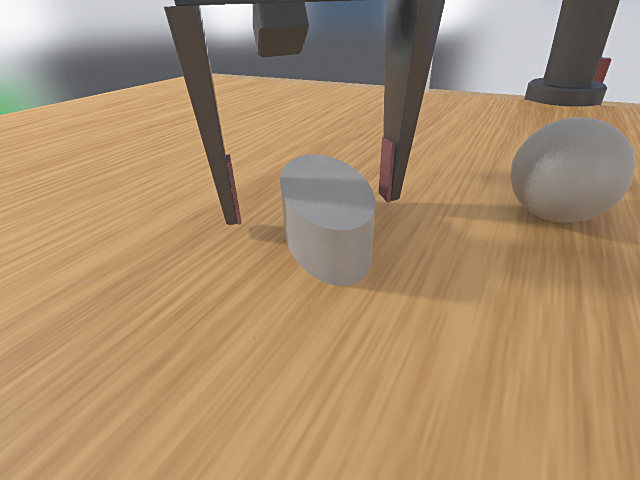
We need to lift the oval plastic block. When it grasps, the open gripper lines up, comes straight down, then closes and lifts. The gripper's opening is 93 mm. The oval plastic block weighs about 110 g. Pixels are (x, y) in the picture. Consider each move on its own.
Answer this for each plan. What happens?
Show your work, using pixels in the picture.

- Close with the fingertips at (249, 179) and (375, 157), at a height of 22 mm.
Way in: clear.
The fingers overlap it by 10 mm from their tips.
They meet a corner or a slope.
That's too steep for friction to hold.
Answer: It slips out as the fingers close.

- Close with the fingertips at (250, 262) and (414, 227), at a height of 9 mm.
Way in: clear.
The fingers overlap it by 23 mm from their tips.
Width at the pads: 44 mm
Once gripped, the pads press on it about 10° from head-on.
Weight: about 110 g
Center of mass: (325, 210), 25 mm horizontally from the middle of where it's gripped
The pads can hold that.
Answer: It's held firmly, and lifts cleanly.

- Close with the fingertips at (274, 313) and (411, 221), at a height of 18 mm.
Way in: clear.
The fingers overlap it by 14 mm from their tips.
They only catch its edge, so the first finger pushes it aside.
Answer: A finger catches its edge, and pushes it aside.

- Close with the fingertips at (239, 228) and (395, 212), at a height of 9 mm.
Way in: clear.
The fingers overlap it by 23 mm from their tips.
Width at the pads: 48 mm
Once gripped, the pads press on it head-on.
Weight: about 110 g
Center of mass: (325, 210), 1 mm horizontally from the middle of where it's gripped
The pads can hold that.
Answer: It's held firmly, and lifts cleanly.

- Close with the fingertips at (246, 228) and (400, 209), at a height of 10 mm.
Way in: clear.
The fingers overlap it by 22 mm from their tips.
Width at the pads: 47 mm
Once gripped, the pads press on it head-on.
Weight: about 110 g
Center of mass: (325, 210), 0 mm horizontally from the middle of where it's gripped
The pads can hold that.
Answer: It's held firmly, and lifts cleanly.

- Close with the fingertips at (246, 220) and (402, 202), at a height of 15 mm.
Way in: clear.
The fingers overlap it by 17 mm from their tips.
Width at the pads: 47 mm
Once gripped, the pads press on it head-on.
Weight: about 110 g
Center of mass: (325, 210), 0 mm horizontally from the middle of where it's gripped
The pads can hold that.
Answer: It's held firmly, and lifts cleanly.
